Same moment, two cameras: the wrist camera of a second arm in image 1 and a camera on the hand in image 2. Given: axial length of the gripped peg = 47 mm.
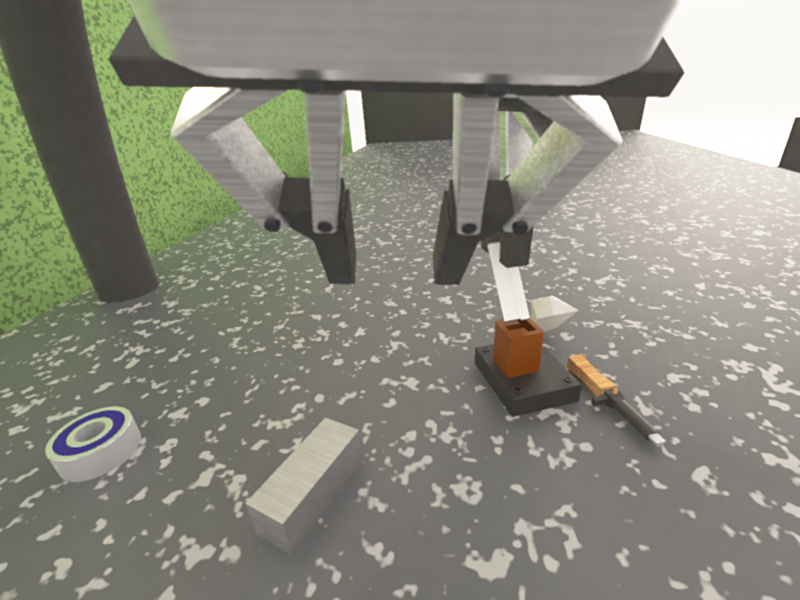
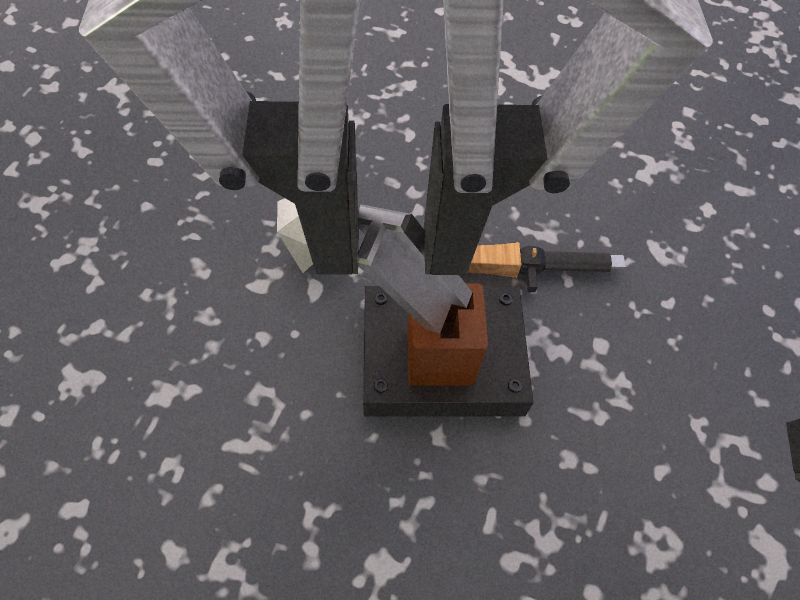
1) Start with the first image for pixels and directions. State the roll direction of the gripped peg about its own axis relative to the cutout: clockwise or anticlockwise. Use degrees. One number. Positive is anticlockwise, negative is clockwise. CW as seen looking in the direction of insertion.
-25

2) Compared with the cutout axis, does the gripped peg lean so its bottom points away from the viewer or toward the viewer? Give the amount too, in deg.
toward, 19 deg

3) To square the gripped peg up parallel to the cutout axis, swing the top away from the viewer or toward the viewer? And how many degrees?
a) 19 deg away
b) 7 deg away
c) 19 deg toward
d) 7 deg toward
c
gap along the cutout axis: 3.2 mm
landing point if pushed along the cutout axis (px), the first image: (516, 324)
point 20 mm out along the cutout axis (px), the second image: (456, 279)
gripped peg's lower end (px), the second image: (442, 310)

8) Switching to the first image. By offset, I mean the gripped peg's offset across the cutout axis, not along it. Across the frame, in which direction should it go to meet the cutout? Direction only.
right

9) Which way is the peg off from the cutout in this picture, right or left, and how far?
Left, 1.3 mm
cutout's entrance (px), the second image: (448, 315)
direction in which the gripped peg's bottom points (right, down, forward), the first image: [0.24, 0.97, 0.07]
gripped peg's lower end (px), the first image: (517, 319)
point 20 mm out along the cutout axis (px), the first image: (521, 295)
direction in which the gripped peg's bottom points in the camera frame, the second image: [0.39, 0.37, 0.84]
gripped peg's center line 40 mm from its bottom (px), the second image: (385, 248)
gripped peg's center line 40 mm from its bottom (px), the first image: (502, 253)
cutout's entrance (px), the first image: (518, 325)

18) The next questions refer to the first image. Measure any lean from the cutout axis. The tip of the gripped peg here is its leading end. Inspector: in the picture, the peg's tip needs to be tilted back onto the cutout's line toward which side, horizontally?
Left

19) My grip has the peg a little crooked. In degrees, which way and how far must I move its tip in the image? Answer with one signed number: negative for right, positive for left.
16°
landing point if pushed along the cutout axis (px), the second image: (441, 315)

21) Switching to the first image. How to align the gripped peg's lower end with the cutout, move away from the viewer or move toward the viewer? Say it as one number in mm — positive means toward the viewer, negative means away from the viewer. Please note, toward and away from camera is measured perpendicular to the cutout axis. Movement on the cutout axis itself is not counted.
1.6

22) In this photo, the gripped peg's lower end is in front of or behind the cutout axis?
behind

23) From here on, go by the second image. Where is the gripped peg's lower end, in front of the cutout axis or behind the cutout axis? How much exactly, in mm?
in front, 0.7 mm
